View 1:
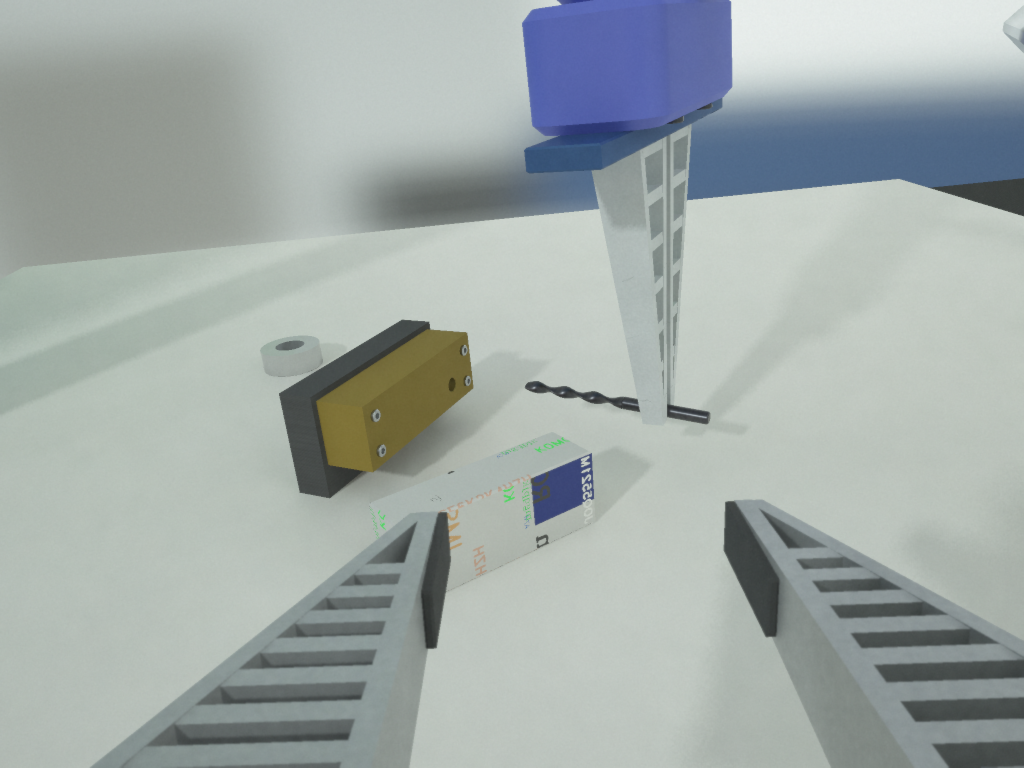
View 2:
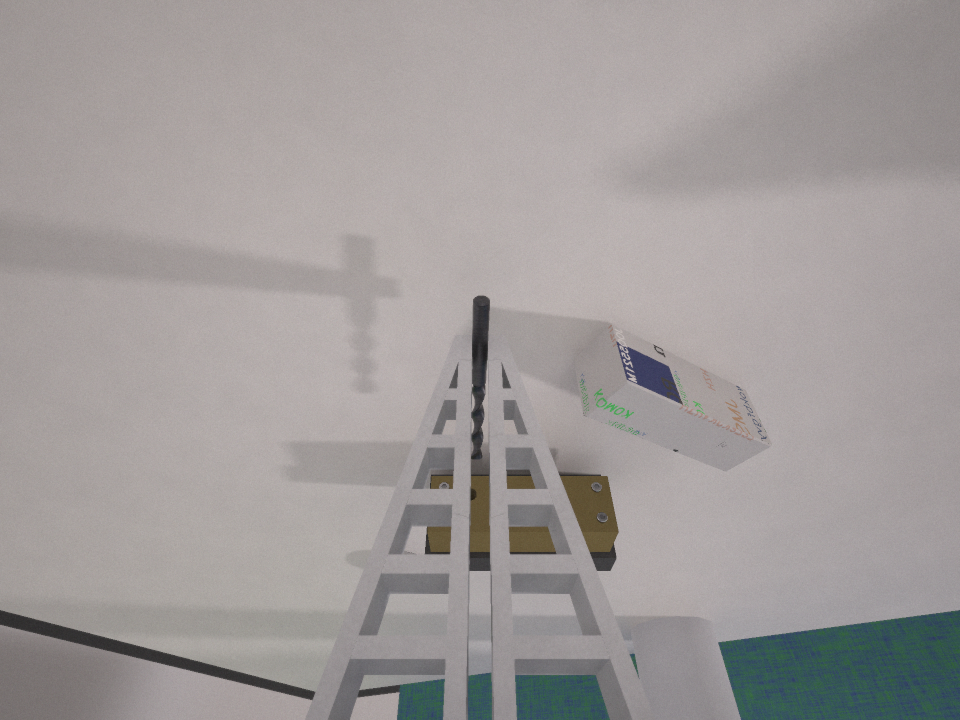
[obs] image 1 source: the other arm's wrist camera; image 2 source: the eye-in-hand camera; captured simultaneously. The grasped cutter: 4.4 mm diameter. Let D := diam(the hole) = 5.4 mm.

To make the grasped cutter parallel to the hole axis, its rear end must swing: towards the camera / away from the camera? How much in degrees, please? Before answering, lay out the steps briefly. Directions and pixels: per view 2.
Leading end at [475, 457]
50 mm back along its center line: [479, 348]
If it were straight, that would be at [474, 356]
The difference has a component of 8.1 px away from the camera
At about 2.58 px/mm, that's 8.1 / 2.58 = 3.1 mm
Its rear end leans asin(3.1 / 50) = 4° that way, so its leading end points towards the camera
=> Towards, 4°

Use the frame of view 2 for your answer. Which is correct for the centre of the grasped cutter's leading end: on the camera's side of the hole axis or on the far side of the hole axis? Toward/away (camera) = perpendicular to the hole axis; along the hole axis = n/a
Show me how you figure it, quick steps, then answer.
View 2: leading end at [475, 457], hole at [469, 494]
View 1: leading end at [527, 385], hole at [452, 384]
Let g be the gap along the axis, d the offset away from view 2's camera, and s the offset to the right in view 2
s ≈ 2.5 mm
In view 2 it looks 12.2 mm out along the axis: 0.48 g + 0.88 d - 0.01 s = 12.2
In view 1 it looks 27.1 mm out along the axis: 0.87 g + 0.22 d - 0.43 s = 27.1
Solving: g = 33.5 mm, d = -4.4 mm
=> Camera's side

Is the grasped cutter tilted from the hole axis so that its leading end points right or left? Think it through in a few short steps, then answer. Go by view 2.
Leading end at [475, 457]
50 mm back along its center line: [479, 348]
If it were straight, that would be at [474, 356]
The difference has a component of 5.3 px right
At about 3.63 px/mm, that's 5.3 / 3.63 = 1.5 mm
Its rear end leans asin(1.5 / 50) = 2° that way, so its leading end points left
=> Left
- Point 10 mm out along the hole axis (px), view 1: [475, 387]
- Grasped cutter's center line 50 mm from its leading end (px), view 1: [660, 409]
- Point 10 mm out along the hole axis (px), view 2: [469, 481]
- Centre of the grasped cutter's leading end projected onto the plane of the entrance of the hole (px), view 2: [476, 503]
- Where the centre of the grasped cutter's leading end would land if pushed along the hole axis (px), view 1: [447, 377]

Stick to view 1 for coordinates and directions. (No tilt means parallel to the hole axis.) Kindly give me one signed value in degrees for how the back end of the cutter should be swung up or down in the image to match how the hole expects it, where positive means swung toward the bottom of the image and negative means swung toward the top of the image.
-4°

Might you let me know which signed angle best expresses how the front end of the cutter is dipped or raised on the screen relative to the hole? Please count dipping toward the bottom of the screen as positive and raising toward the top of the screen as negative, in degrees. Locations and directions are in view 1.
-4°
